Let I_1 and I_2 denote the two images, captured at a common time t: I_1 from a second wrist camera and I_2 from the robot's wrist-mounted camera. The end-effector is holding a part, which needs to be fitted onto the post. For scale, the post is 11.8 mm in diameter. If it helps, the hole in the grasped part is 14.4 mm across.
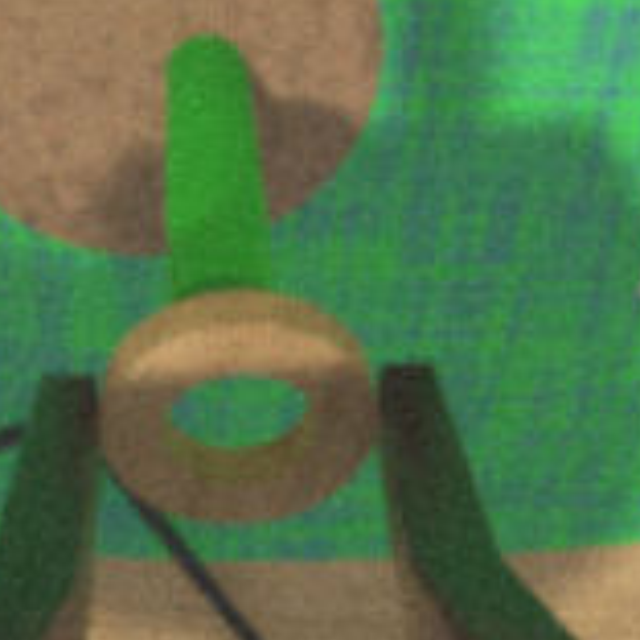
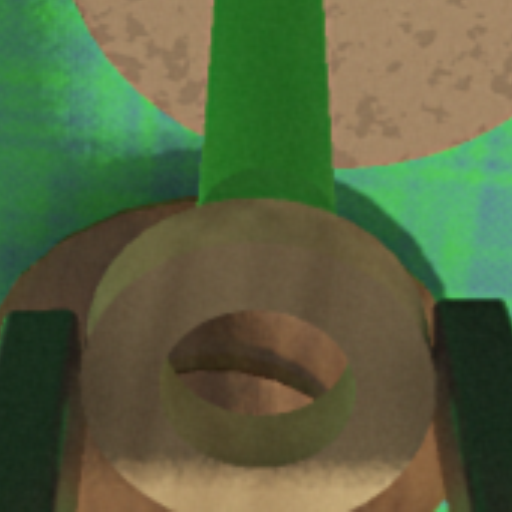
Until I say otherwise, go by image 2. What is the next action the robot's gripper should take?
It's lined up and straight, so slide it straight on.
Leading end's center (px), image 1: [237, 395]
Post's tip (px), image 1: [225, 320]
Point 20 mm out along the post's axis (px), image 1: [235, 451]
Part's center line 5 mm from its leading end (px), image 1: [240, 429]
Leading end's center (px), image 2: [257, 339]
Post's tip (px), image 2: [266, 226]
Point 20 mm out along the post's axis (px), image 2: [264, 407]
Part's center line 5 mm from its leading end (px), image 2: [257, 388]
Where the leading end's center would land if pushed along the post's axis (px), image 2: [259, 232]
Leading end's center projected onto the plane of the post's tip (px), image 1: [230, 316]
